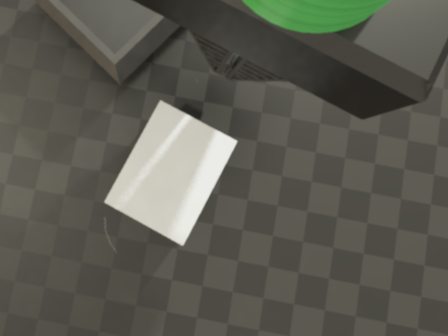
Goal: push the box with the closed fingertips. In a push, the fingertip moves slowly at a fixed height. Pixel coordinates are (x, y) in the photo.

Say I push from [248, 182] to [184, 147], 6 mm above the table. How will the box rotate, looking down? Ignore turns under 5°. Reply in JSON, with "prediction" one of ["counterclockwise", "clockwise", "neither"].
{"prediction": "counterclockwise"}
